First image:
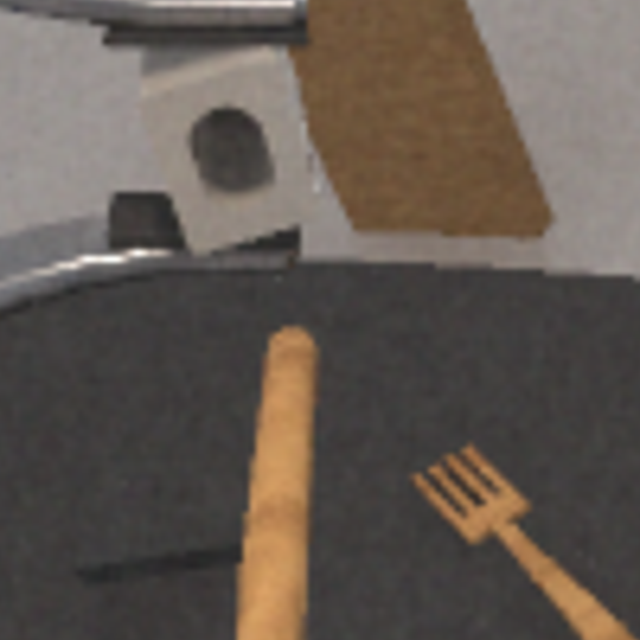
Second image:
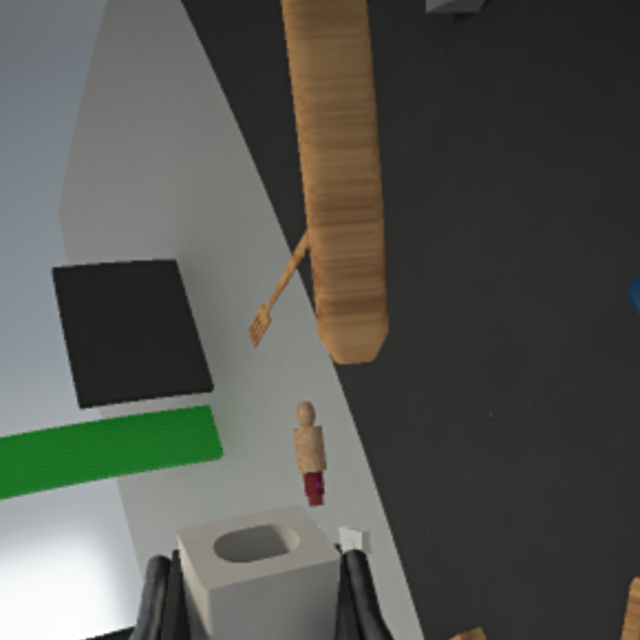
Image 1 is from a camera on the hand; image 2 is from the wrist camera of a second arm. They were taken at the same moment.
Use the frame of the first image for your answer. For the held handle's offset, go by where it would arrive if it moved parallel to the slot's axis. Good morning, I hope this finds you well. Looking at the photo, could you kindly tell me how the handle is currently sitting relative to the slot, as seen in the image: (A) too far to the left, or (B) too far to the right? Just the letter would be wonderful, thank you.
B
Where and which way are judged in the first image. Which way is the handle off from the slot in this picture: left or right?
right
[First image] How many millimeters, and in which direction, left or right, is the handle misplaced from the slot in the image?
4 mm, right
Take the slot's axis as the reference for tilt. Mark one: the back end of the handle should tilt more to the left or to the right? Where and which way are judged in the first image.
right
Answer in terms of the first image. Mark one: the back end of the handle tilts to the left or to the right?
left
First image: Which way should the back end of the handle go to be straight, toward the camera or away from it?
Away from the camera, by 7°.
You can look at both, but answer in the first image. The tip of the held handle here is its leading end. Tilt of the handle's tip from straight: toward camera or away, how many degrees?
Away, 7°
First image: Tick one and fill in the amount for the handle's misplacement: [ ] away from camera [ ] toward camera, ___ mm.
Away from camera, 15 mm
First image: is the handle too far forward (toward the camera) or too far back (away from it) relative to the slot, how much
too far back, 15 mm
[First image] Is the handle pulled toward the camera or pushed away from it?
pushed
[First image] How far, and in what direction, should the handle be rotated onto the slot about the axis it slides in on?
17 degrees counterclockwise
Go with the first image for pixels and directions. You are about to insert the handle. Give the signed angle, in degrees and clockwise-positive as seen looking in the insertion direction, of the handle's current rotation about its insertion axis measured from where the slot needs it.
+17°
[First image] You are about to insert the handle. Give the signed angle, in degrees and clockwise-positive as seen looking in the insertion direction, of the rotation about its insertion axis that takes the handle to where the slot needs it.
-17°
